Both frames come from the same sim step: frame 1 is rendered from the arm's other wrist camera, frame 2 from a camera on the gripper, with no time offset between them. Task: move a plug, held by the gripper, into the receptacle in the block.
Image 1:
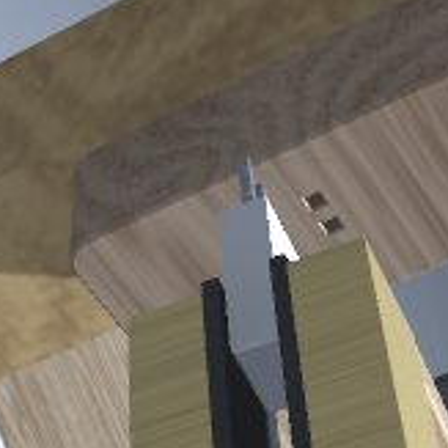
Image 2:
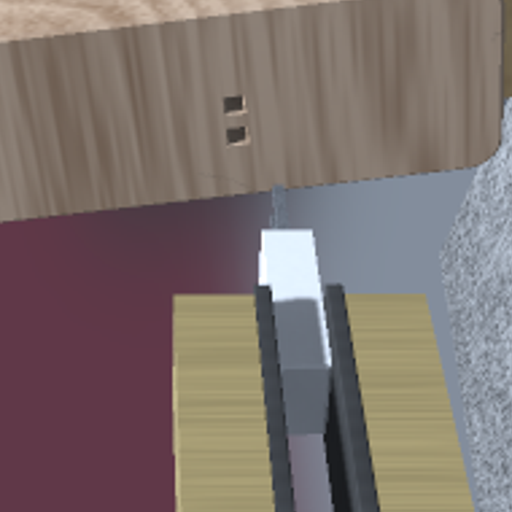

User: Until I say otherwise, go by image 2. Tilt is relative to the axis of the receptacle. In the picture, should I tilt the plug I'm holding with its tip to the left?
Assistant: Yes

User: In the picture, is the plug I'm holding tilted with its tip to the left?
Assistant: No

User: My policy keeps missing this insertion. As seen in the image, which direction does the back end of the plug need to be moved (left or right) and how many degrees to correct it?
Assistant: Right, 2 degrees

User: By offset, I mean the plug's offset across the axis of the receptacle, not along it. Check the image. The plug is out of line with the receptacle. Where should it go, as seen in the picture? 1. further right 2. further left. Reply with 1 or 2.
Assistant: 2

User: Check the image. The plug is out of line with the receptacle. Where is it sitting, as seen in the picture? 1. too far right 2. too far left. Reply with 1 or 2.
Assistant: 1

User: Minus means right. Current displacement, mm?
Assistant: -2.6 mm

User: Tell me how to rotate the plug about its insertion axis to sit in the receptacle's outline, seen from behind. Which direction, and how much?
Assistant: Counterclockwise, 7 degrees

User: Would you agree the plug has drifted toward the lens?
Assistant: No

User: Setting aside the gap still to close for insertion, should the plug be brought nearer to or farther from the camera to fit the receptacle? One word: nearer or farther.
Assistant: nearer
